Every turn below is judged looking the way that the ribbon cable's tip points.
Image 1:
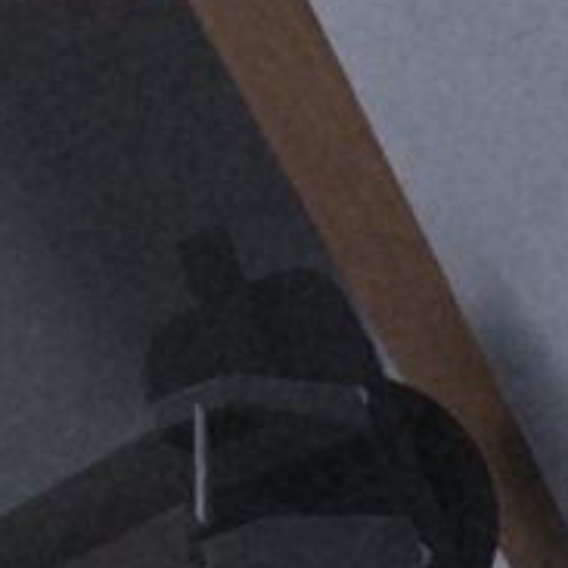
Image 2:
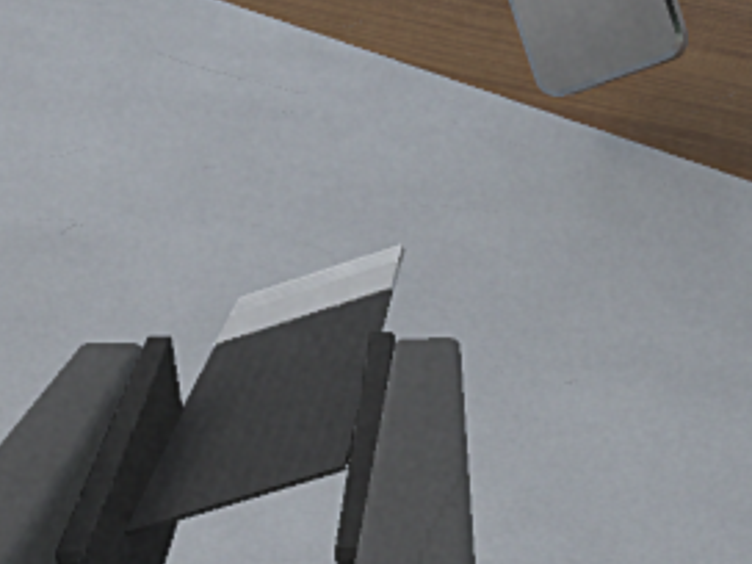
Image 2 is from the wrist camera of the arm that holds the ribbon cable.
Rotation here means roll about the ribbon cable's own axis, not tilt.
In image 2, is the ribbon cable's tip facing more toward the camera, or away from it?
away
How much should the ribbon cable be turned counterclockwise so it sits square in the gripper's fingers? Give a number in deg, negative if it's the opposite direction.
-18
